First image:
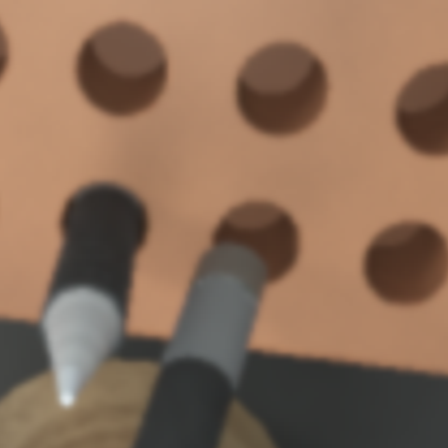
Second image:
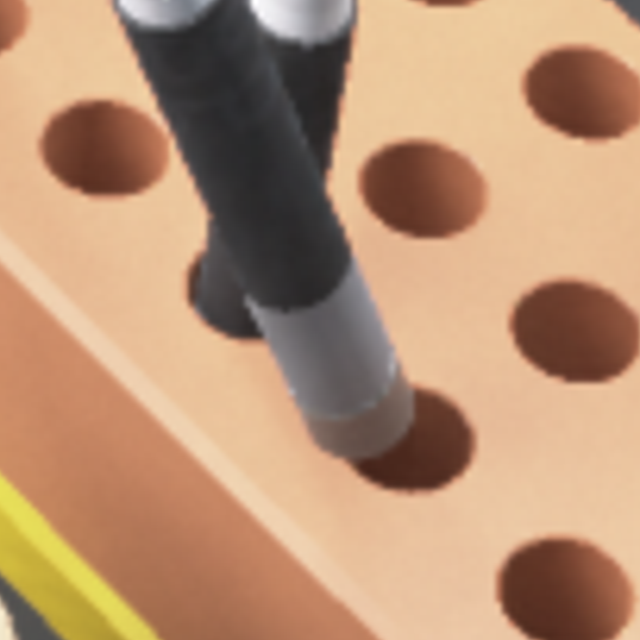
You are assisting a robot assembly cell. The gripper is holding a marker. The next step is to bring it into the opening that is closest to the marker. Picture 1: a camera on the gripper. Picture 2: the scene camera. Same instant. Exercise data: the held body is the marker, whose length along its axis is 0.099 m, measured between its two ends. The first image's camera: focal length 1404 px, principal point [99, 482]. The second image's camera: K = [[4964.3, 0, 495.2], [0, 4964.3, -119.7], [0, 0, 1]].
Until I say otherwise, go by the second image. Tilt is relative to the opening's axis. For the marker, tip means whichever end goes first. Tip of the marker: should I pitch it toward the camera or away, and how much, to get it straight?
Toward, 9°
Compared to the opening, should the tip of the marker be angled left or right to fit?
Left.
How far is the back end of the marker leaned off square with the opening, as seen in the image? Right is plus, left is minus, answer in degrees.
-19°
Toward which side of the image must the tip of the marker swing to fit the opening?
Left
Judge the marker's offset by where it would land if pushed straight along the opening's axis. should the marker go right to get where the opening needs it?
yes
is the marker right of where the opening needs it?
no
